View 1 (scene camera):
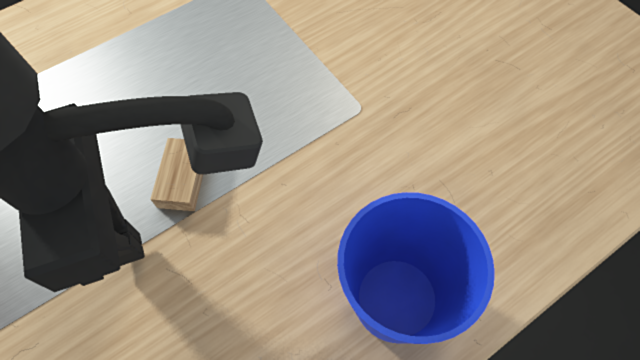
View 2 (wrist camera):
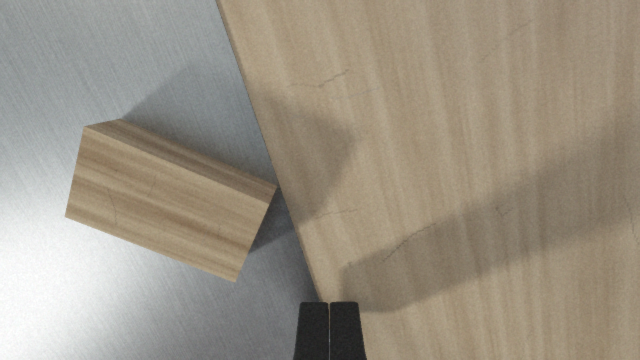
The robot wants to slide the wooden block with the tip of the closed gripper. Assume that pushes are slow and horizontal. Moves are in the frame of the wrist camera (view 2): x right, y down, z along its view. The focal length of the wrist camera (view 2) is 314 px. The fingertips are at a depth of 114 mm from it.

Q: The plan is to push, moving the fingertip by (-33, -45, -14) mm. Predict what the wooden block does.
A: It slides, and turns counterclockwise by about 20° (seen from above).

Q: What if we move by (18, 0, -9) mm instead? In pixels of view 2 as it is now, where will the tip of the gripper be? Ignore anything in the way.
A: (385, 337)

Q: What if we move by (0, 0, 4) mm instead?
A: (328, 319)

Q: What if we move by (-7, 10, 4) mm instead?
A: (311, 346)

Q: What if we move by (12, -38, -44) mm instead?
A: (387, 246)
